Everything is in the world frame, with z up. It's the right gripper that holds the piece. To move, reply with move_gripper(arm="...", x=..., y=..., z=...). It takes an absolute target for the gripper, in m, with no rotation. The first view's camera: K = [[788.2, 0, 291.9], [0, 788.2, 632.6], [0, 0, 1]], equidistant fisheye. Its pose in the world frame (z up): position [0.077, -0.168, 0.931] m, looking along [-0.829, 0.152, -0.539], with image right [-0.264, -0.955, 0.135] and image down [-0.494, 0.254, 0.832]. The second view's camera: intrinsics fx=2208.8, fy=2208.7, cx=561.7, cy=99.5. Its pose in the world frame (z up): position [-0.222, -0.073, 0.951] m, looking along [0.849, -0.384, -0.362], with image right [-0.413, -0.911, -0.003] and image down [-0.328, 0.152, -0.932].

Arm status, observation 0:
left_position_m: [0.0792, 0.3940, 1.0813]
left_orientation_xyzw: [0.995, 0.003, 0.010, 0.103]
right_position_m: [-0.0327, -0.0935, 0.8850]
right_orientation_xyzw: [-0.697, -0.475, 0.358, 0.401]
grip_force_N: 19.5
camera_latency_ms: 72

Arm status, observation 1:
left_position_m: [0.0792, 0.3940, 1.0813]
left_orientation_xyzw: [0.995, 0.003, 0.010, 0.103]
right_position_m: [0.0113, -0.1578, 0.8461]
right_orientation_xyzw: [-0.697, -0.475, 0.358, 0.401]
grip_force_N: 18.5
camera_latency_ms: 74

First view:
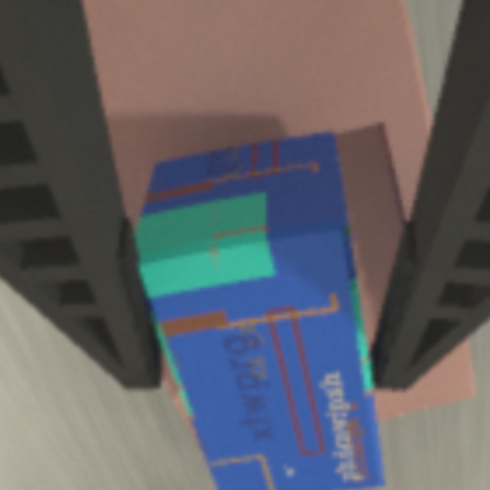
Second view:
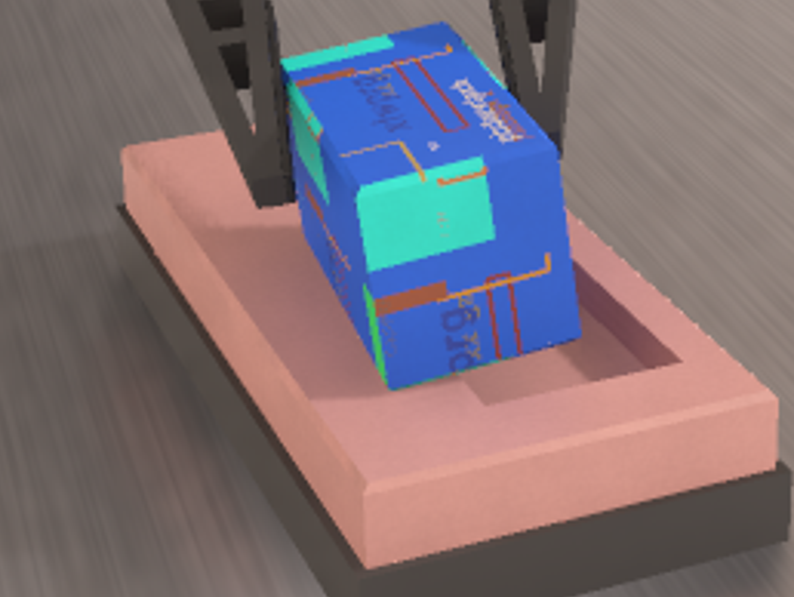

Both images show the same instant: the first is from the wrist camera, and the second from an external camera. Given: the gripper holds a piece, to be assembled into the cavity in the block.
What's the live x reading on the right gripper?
0.0113
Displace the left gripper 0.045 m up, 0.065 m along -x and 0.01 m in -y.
move_gripper(arm="left", x=0.0142, y=0.3840, z=1.1263)
